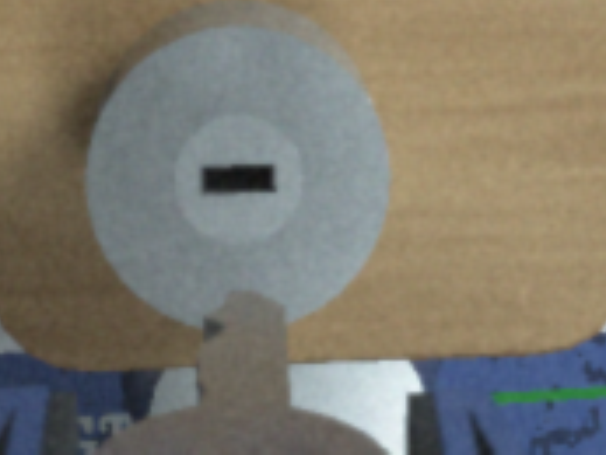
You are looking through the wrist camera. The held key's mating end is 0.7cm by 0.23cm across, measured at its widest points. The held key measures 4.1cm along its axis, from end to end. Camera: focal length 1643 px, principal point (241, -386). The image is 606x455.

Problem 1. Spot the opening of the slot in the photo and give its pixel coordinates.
(238, 179)

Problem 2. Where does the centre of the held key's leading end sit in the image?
(241, 304)

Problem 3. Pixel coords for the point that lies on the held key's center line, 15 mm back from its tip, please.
(241, 390)

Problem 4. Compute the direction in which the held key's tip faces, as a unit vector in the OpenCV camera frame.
[0.00, 0.00, 1.00]

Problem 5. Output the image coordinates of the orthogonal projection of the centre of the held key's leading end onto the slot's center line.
(247, 300)

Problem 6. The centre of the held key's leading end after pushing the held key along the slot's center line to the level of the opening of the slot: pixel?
(233, 182)

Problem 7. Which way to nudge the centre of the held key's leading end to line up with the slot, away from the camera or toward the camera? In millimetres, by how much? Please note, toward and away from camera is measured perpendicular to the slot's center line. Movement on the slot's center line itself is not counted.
Toward, 0.3 mm

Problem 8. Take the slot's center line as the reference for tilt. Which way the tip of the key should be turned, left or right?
It should be turned to the left.

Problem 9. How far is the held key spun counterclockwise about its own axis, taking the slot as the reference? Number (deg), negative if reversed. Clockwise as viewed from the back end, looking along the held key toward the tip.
-1
